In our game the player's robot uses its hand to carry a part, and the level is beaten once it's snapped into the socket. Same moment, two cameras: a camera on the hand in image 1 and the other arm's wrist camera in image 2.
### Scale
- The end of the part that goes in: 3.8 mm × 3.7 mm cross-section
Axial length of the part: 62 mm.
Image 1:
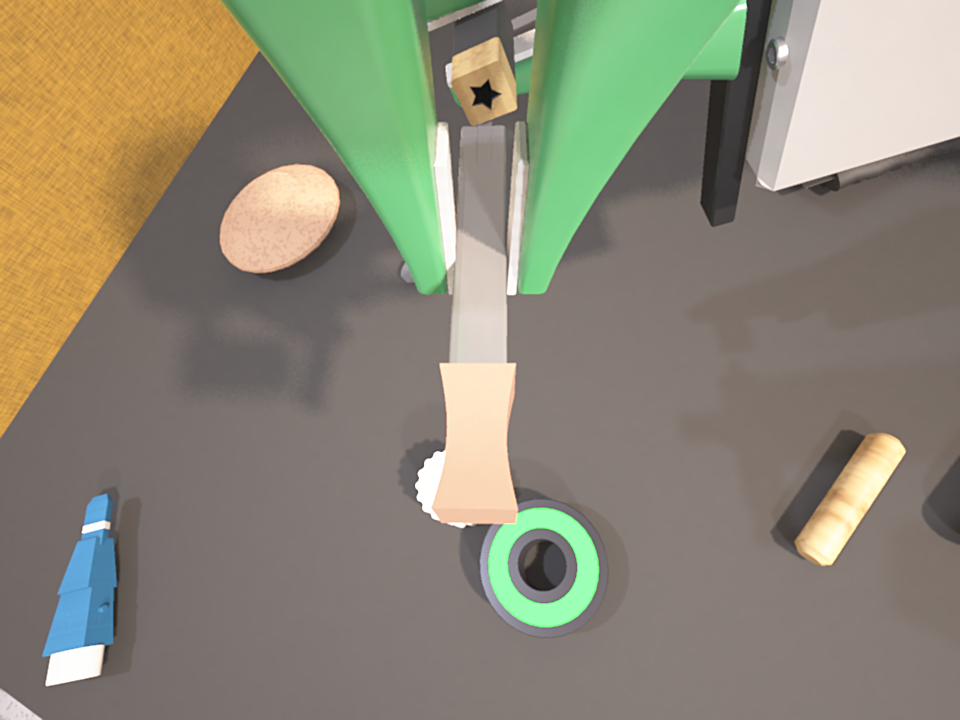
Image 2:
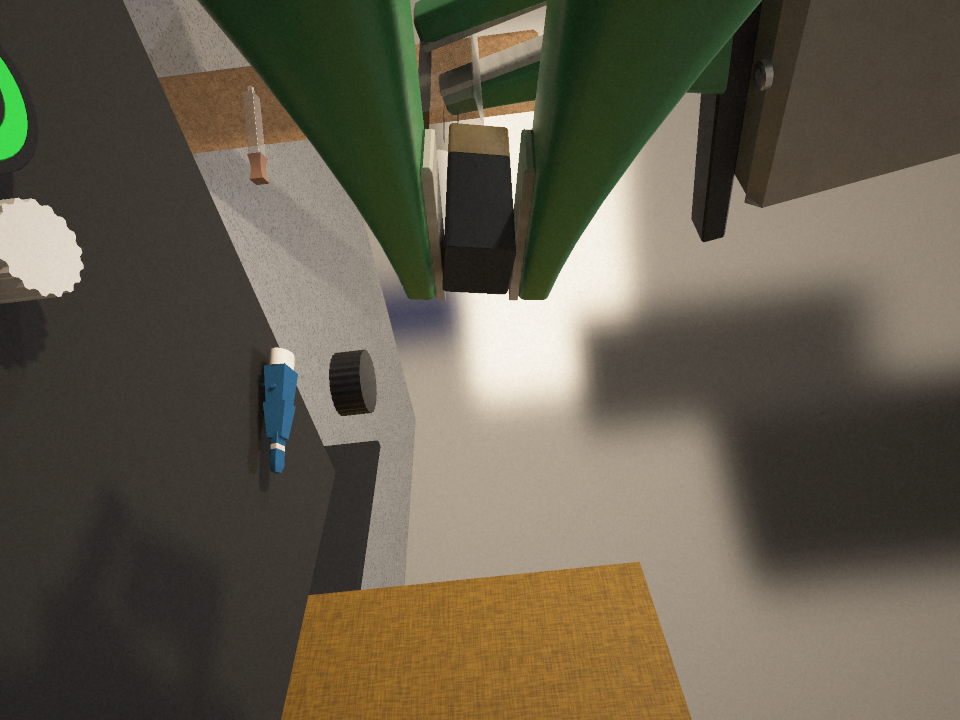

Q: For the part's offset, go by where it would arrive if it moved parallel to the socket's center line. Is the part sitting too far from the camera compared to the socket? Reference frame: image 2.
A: Yes
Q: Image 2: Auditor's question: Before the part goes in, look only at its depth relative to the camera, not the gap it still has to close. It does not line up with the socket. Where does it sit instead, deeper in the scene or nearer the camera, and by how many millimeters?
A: Deeper in the scene, 1.3 mm
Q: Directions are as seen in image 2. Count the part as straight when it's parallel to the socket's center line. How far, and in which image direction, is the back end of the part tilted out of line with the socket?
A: 2° to the left
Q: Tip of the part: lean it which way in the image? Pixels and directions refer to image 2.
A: Left
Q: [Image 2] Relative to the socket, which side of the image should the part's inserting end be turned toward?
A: Left
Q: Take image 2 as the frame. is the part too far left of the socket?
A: yes
